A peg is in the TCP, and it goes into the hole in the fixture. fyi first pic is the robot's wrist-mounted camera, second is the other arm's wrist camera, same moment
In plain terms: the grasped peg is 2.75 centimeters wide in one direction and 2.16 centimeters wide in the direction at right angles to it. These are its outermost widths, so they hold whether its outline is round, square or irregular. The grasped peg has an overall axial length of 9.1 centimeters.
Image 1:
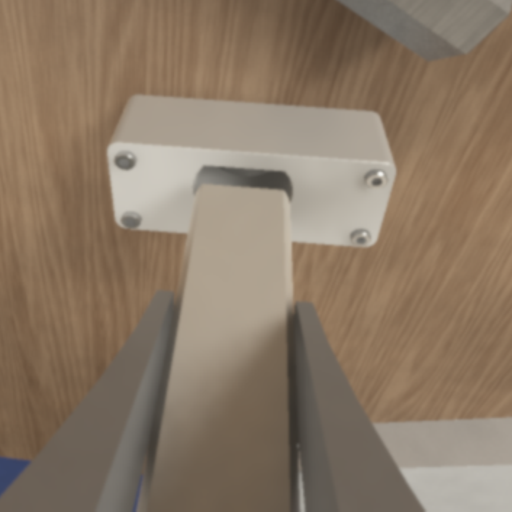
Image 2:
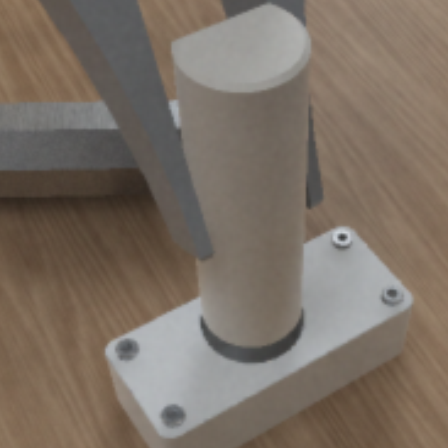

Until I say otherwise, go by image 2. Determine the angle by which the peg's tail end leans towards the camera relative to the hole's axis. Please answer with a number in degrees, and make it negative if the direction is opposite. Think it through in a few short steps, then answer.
If it were straight, the peg would be seen about 36° from end-on
It's seen about 36° from end-on
Its tail end leans 36 - 36 = 0°
Answer: 0
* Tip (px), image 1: (241, 203)
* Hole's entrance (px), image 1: (242, 190)
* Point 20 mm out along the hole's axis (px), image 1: (238, 246)
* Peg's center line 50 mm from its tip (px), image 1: (228, 388)
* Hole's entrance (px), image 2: (252, 318)
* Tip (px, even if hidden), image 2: (251, 308)
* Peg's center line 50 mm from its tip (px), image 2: (246, 182)
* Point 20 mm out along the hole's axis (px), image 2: (250, 275)
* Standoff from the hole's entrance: 5.2 mm
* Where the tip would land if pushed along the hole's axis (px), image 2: (252, 318)
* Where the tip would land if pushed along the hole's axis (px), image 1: (242, 190)
